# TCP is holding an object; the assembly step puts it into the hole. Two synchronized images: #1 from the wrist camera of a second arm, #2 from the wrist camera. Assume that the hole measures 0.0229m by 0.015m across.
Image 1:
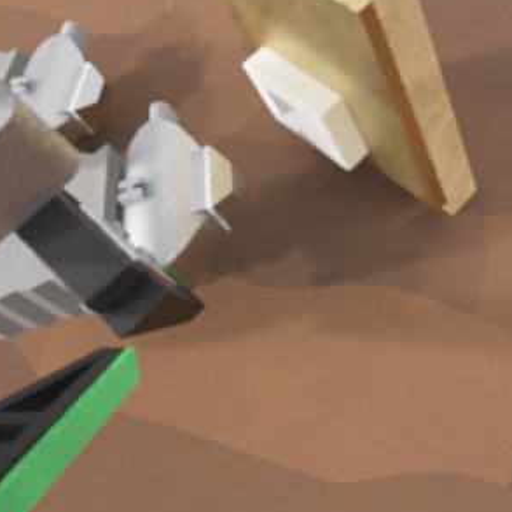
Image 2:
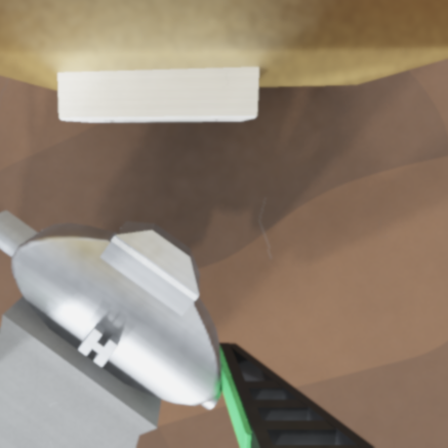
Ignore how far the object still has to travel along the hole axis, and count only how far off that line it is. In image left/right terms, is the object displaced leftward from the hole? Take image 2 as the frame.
No
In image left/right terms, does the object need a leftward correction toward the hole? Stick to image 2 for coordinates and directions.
Yes
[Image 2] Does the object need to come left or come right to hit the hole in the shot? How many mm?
Left, 3 mm
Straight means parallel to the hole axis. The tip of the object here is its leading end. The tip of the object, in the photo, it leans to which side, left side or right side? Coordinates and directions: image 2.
right
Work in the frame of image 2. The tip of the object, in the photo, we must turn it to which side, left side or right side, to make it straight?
left
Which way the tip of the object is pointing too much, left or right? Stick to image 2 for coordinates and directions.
It points too much to the right.
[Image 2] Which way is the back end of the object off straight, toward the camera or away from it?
Away from the camera, by 4°.
